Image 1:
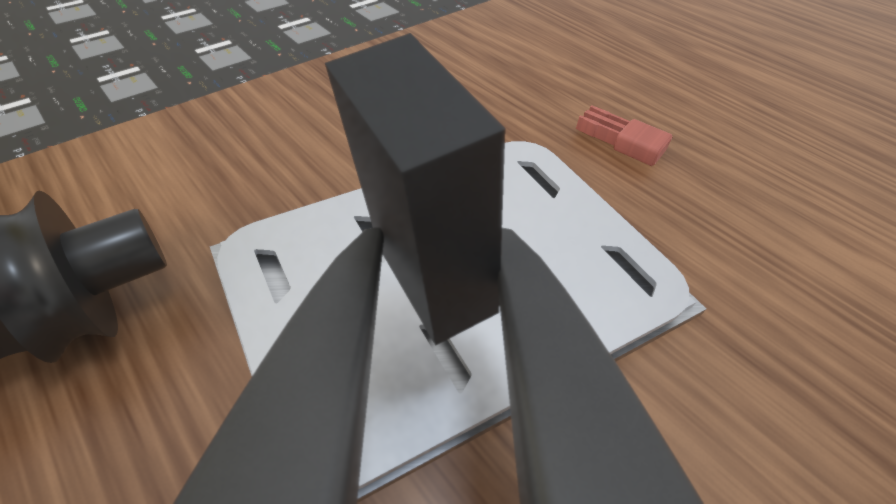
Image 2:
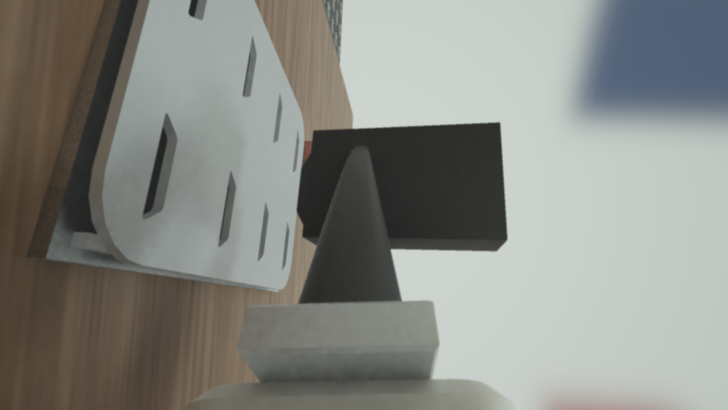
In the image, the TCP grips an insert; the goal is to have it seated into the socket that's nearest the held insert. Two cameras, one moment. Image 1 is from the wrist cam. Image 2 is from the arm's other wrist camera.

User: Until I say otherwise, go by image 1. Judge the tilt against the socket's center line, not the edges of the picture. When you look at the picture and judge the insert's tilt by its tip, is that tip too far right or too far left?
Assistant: The tip is too far right.

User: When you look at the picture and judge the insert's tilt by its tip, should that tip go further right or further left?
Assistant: The tip should go further left.

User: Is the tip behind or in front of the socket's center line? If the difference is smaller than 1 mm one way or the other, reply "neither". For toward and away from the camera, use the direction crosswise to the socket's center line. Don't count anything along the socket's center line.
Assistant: Behind

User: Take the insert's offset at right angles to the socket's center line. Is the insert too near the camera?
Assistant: No

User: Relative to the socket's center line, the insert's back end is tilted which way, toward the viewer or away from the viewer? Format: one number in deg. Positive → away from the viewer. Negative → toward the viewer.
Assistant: -4
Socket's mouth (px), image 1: (447, 353)
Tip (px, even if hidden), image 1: (437, 289)
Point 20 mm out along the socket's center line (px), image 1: (450, 321)
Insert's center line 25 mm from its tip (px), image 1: (429, 238)
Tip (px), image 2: (300, 190)
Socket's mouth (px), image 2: (228, 210)
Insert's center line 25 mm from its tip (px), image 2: (367, 190)
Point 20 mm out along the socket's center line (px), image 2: (281, 212)
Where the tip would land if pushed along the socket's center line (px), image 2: (231, 188)
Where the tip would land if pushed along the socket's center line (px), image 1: (434, 335)

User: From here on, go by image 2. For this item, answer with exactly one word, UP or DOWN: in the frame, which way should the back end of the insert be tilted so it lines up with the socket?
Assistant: DOWN

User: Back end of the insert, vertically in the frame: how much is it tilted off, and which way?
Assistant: 2°, up
